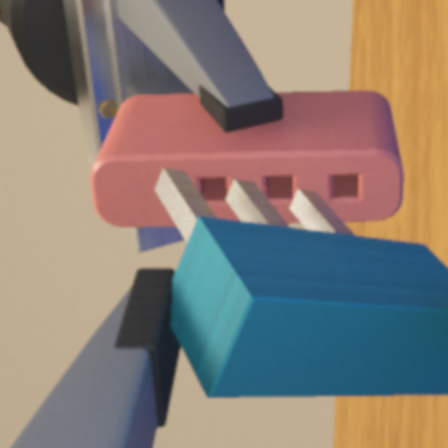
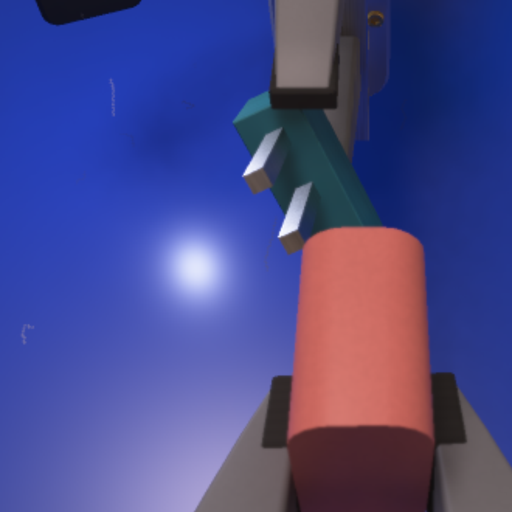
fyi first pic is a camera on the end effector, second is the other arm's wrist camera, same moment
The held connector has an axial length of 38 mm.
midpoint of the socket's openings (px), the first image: x=279, y=189
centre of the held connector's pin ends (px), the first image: x=239, y=190
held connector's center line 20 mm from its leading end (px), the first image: x=296, y=264
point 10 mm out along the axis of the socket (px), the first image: x=277, y=221
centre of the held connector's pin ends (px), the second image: x=292, y=242
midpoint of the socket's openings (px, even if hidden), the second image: x=365, y=363
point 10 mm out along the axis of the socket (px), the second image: x=365, y=308
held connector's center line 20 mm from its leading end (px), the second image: x=307, y=196
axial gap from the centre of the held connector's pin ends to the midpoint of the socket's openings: 20 mm
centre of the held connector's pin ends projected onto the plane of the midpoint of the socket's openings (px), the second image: x=283, y=346
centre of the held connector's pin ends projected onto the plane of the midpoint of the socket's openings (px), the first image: x=248, y=131

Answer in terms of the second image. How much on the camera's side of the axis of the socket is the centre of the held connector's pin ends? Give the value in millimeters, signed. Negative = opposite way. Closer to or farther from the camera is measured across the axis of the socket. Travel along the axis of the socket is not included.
+4

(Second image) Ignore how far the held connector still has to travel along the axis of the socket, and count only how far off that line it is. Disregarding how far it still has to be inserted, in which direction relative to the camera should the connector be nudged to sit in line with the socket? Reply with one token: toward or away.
away

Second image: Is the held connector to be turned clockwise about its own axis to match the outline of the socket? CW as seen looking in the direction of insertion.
no

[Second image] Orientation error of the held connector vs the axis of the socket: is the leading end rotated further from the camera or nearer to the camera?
nearer

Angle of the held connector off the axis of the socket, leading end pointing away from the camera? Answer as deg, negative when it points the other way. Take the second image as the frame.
-26

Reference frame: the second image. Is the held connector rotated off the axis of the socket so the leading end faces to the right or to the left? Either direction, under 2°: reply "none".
left

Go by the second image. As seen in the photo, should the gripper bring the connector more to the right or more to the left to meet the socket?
It should bring it more to the right.

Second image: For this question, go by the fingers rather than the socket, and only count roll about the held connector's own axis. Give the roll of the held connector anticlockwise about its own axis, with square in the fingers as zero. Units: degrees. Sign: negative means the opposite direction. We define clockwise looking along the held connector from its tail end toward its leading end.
-26
